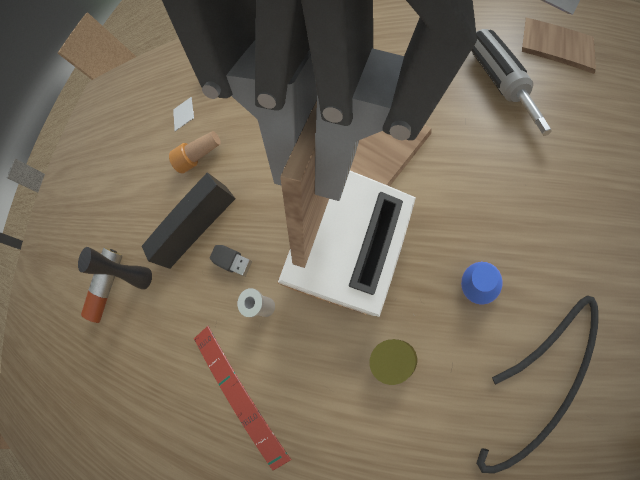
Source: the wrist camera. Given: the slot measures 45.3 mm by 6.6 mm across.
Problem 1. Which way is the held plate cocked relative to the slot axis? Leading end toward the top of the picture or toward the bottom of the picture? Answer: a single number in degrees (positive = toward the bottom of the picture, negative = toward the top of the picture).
16
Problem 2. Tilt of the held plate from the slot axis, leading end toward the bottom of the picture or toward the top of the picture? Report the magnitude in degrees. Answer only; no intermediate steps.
16° down
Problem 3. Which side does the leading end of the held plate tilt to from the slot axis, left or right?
Right
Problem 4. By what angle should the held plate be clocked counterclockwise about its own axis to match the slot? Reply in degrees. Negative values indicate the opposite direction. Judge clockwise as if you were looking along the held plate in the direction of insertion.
-1
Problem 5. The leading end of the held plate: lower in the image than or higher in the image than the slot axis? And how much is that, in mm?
6 mm higher
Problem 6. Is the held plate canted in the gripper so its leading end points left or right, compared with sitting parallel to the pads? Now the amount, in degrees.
0°
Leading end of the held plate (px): (314, 221)
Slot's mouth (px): (377, 241)
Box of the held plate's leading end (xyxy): [292, 181, 334, 268]
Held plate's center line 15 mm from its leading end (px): (315, 204)
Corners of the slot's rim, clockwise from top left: (384, 199), (395, 204), (370, 286), (358, 281)
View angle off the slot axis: 19°
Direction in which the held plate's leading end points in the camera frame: [-0.01, 0.40, 0.92]
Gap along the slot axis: 17 mm
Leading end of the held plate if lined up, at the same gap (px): (388, 236)
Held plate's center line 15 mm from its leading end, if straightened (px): (318, 214)
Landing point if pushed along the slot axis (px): (310, 228)
